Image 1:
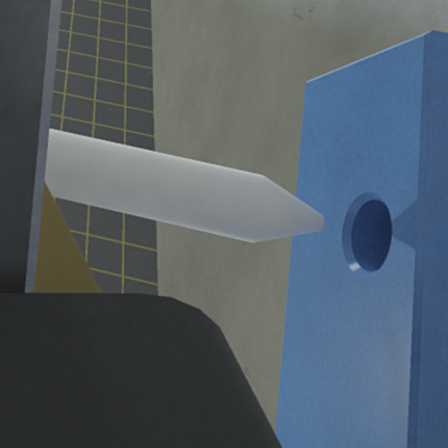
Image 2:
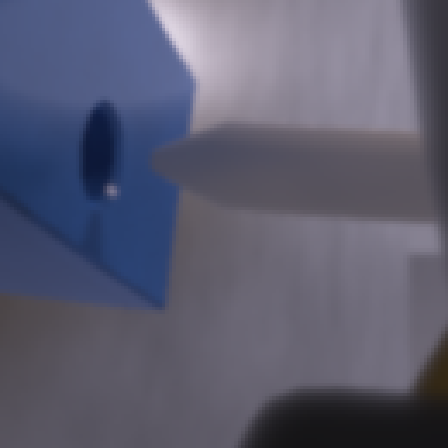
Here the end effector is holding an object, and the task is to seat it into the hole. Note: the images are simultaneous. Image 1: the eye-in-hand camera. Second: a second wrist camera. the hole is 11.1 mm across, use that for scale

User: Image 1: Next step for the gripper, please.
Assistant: It's lined up and straight, so slide it straight in.
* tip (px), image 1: [319, 222]
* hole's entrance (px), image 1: [365, 233]
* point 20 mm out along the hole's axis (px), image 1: [232, 204]
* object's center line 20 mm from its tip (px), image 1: [188, 193]
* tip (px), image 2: [154, 160]
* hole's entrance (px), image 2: [102, 155]
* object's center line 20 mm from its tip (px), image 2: [314, 171]
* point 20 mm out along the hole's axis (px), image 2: [257, 166]
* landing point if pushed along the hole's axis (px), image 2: [103, 156]
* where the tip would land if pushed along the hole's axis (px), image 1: [365, 232]
